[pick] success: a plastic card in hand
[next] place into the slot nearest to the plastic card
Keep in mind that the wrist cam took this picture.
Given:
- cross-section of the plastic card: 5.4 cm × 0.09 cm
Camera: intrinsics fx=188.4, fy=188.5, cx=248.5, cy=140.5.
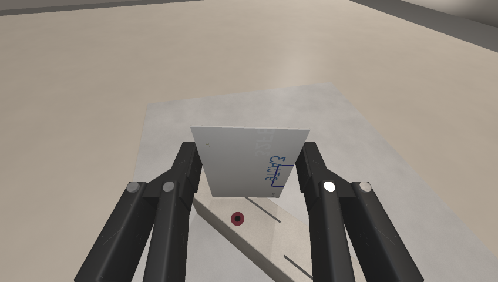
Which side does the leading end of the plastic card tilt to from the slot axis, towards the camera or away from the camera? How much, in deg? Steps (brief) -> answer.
If it were straight, the plastic card would be seen about 25° from end-on
It's seen about 20° from end-on
Its back end leans 25 - 20 = 5° towards the camera, so its leading end points away from the camera
Answer: away, 5°

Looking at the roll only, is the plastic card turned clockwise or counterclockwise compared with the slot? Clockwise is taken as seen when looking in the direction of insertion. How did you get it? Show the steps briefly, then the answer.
Across its leading end, its midline runs from (214, 196) to (277, 197)
Matched to the slot, that would run from (222, 179) to (272, 216)
So it's rolled about 37° counterclockwise
Answer: counterclockwise

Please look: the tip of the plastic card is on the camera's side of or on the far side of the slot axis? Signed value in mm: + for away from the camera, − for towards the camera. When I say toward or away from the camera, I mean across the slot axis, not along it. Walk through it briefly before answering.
Leading end at (245, 196), slot at (251, 201)
Gap along the axis ≈ 0.7 mm
Pushed straight in, it lands at (245, 197)
Its miss has a component of 3.6 px away from the camera
Scale that way ≈ 1.18 px/mm
Offset = 3.6 / 1.18 = 3.1 mm
Answer: +3.1

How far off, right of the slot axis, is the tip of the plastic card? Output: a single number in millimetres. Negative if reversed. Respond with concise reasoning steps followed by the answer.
Leading end at (245, 196), slot at (251, 201)
Gap along the axis ≈ 0.7 mm
Pushed straight in, it lands at (245, 197)
Its miss has a component of 5.5 px left
Scale that way ≈ 1.23 px/mm
Offset = 5.5 / 1.23 = 4.5 mm
Answer: -4.5

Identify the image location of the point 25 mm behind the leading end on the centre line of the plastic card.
(246, 184)

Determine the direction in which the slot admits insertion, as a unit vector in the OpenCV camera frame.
[-0.02, 0.66, 0.75]

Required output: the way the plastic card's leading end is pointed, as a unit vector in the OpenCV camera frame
[-0.04, 0.60, 0.80]

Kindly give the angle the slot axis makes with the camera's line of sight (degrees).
24°
